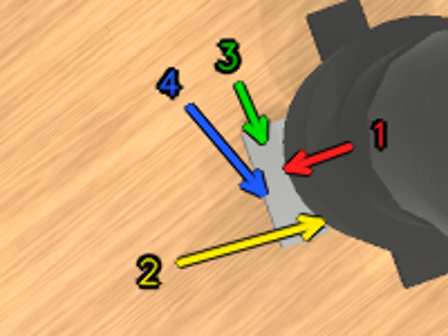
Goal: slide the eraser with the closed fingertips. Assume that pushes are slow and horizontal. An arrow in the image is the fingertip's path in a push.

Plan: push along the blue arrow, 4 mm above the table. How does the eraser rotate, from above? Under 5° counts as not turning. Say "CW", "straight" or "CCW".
straight
